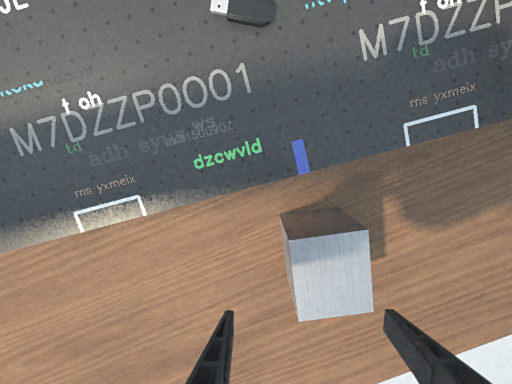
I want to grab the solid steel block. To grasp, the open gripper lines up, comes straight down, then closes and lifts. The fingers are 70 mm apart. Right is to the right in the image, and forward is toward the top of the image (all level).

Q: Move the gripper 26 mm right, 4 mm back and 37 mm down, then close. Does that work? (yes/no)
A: no
